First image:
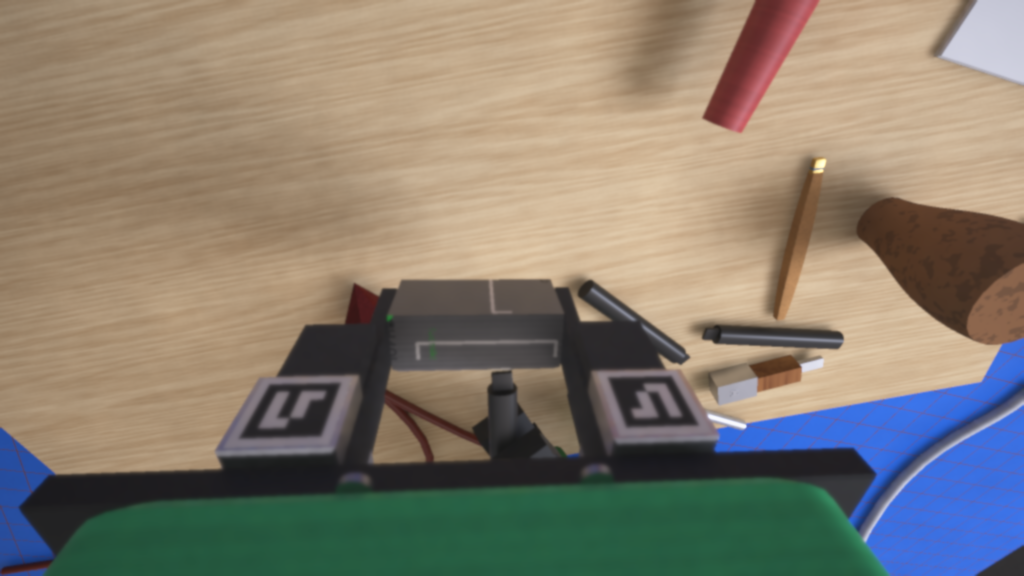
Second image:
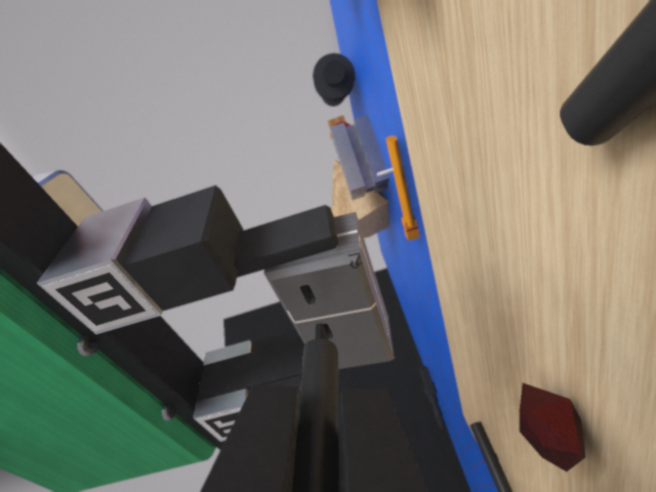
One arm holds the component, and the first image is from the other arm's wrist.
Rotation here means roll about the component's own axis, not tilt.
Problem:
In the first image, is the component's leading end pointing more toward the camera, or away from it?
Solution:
toward

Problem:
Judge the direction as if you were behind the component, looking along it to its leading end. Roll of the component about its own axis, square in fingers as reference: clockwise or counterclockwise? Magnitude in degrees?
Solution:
counterclockwise, 16 degrees

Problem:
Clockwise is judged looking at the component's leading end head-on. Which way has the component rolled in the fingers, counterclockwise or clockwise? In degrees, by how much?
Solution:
clockwise, 16 degrees
